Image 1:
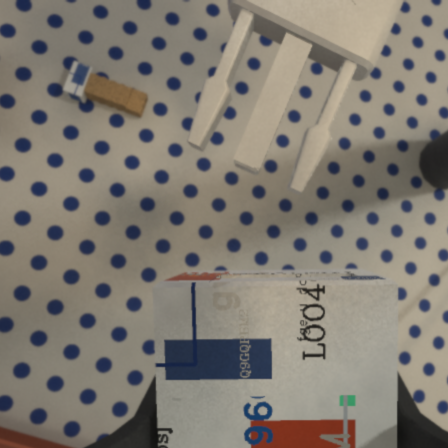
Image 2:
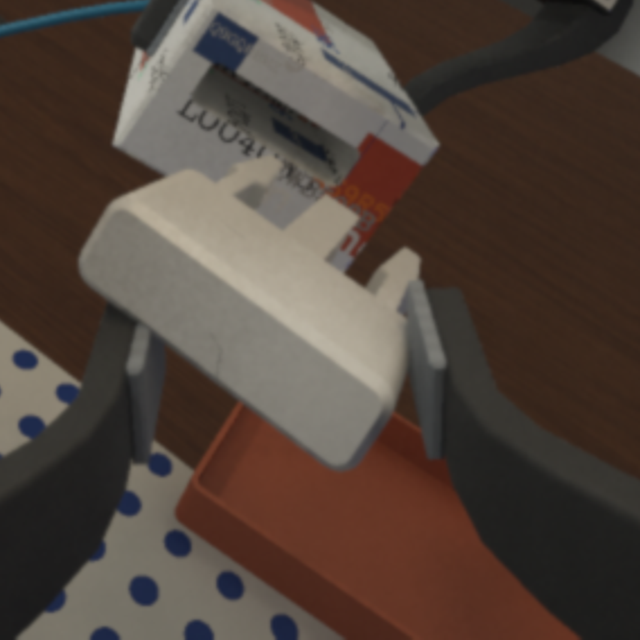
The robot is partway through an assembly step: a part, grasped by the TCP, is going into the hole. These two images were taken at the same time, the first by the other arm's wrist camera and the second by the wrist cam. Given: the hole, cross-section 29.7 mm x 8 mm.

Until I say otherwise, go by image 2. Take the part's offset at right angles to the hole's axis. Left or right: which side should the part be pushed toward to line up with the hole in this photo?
left

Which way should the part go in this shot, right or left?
It should go left.

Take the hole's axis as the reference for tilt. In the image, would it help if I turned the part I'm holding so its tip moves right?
No

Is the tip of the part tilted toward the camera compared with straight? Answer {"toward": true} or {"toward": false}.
{"toward": false}

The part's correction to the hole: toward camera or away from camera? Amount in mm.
Toward camera, 7.5 mm.

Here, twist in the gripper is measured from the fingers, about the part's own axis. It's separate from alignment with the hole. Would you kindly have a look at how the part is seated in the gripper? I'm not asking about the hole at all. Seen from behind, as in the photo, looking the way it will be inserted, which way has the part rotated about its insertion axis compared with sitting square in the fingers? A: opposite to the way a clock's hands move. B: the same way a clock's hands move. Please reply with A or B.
B

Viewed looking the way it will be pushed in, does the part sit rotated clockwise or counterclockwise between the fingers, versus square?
clockwise

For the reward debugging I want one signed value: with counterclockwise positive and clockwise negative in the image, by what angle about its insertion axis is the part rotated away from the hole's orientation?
4°
